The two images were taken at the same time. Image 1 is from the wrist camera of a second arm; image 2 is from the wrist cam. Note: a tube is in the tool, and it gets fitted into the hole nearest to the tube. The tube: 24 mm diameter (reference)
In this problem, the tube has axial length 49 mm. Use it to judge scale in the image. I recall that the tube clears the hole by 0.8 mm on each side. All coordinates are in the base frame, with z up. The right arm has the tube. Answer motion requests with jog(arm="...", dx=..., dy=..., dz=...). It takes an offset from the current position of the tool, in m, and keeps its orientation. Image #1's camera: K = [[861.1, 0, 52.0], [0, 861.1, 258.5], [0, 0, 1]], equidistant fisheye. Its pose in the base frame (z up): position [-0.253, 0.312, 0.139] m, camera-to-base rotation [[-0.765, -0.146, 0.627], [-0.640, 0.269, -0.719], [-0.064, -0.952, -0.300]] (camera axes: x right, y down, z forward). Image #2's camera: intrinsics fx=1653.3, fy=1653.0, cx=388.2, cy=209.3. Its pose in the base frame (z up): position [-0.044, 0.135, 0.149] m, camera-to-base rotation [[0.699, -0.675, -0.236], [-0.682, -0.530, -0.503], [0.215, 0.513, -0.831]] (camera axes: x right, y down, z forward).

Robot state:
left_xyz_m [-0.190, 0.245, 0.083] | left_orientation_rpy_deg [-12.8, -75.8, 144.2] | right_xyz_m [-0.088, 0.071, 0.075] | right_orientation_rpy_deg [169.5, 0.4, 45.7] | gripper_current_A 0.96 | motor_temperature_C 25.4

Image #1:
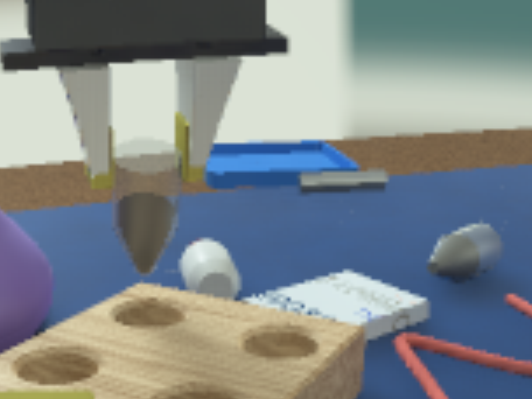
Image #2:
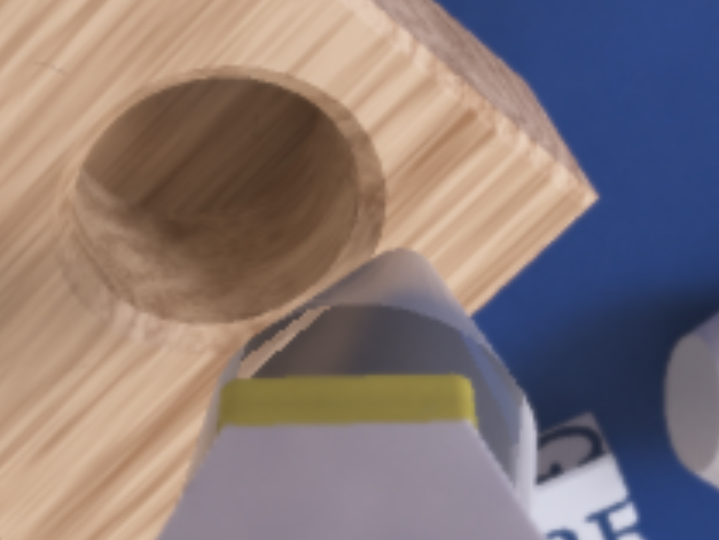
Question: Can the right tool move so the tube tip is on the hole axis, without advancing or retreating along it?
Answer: jog(arm="right", dx=-0.009, dy=0.010, dz=0.000)

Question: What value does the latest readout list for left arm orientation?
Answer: [-12.8, -75.8, 144.2]
